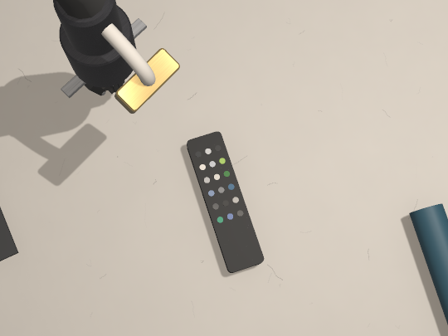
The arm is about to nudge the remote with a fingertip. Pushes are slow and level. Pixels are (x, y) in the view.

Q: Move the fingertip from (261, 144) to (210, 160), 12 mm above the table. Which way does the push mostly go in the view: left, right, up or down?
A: left

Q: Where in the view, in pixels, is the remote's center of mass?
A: (224, 201)

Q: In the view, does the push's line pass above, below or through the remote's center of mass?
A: Above it

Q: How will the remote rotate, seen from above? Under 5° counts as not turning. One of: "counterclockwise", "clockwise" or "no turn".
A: counterclockwise
